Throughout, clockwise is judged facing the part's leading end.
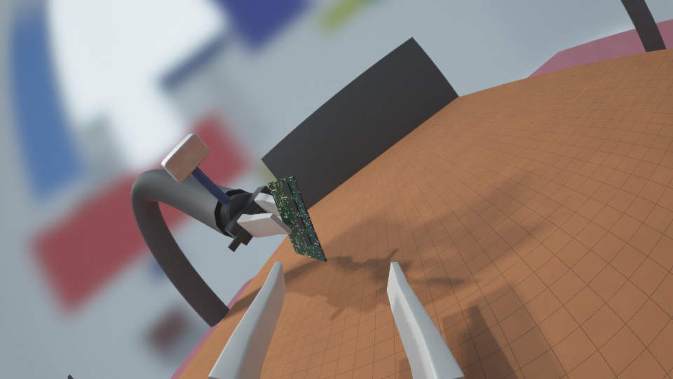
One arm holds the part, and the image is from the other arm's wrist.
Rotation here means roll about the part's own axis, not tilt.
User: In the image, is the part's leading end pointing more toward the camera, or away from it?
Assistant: Toward
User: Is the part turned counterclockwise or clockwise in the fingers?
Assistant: Clockwise
